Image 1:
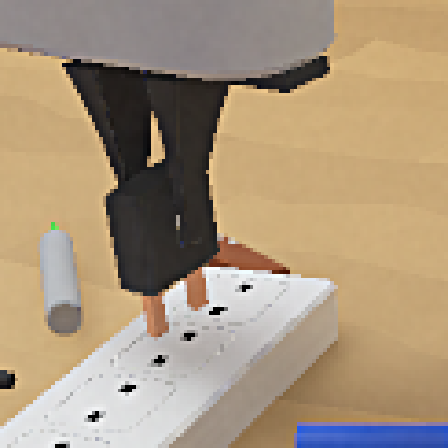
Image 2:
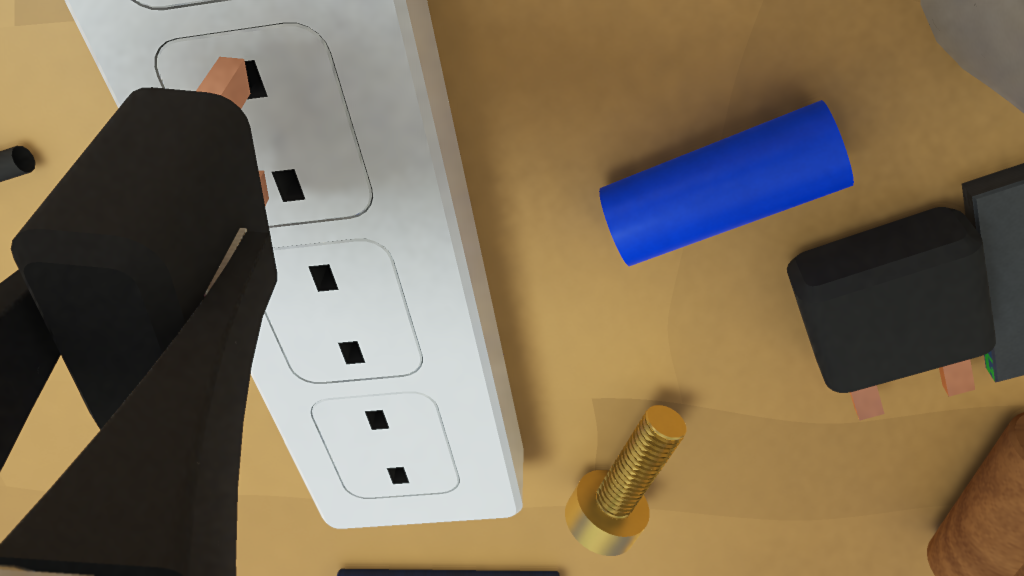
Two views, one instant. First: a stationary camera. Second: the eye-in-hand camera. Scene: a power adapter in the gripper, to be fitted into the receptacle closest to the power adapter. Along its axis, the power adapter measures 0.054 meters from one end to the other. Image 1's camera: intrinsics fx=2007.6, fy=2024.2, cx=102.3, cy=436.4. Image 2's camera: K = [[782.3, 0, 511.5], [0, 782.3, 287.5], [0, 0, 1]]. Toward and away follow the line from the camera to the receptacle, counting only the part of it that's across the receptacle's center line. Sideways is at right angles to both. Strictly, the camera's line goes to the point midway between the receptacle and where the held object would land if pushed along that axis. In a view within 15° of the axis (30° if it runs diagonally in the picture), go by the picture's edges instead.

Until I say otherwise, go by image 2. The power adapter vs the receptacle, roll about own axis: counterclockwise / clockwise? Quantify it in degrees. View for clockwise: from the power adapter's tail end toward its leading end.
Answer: Clockwise, 13°
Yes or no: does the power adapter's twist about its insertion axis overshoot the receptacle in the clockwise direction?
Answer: Yes
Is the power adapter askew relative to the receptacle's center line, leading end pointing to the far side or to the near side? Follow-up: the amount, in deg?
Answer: Near side, 5°
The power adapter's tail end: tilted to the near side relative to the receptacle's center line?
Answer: No
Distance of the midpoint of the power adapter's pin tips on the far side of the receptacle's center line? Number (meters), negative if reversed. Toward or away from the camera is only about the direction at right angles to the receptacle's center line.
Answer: -0.0036
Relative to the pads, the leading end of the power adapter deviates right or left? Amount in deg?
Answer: Right, 1°
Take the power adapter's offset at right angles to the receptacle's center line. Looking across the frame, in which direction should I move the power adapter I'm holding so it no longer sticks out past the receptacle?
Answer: To the right.
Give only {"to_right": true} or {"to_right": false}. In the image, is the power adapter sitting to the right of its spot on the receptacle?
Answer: {"to_right": false}
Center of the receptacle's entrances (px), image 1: (174,348)
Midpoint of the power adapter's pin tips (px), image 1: (179,320)
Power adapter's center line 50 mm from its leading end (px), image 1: (156,185)
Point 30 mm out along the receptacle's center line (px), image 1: (167,266)
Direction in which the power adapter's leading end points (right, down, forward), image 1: [0.17, 0.86, 0.48]
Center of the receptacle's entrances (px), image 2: (269,135)
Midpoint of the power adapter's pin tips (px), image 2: (246,131)
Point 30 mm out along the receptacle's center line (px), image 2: (218,225)
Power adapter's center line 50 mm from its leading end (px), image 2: (130,341)
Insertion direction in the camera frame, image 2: [0.03, -0.62, 0.78]
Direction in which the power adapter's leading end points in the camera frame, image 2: [0.06, -0.69, 0.72]
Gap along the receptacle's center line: 0.0081 m
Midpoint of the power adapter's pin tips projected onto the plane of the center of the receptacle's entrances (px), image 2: (259,110)
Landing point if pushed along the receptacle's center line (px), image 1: (180,342)
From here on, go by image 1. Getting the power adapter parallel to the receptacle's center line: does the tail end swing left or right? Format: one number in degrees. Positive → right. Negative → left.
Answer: 4
